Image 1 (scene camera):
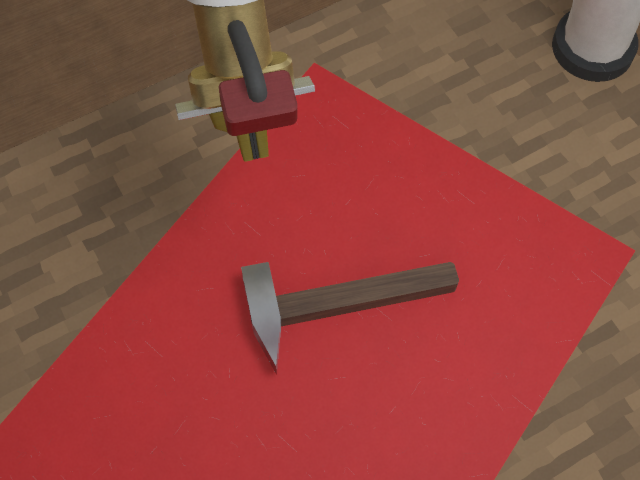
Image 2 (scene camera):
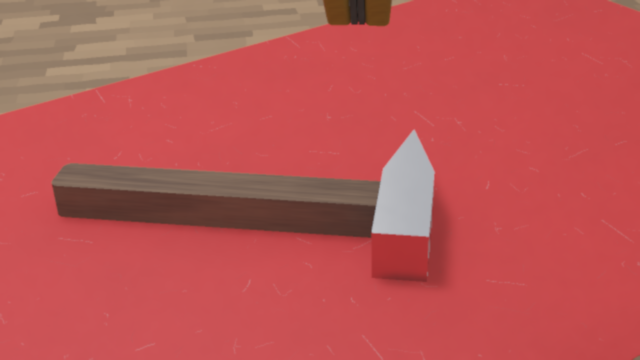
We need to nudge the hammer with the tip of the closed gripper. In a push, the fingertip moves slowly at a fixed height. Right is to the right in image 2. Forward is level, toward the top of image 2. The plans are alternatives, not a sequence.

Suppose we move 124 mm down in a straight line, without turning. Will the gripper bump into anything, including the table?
No.

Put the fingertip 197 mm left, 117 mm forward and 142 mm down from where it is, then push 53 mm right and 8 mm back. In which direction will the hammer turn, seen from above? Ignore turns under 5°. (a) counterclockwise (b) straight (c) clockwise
b

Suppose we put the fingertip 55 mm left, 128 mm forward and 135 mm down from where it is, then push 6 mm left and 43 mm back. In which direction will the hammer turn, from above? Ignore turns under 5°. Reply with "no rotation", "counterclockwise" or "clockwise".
counterclockwise
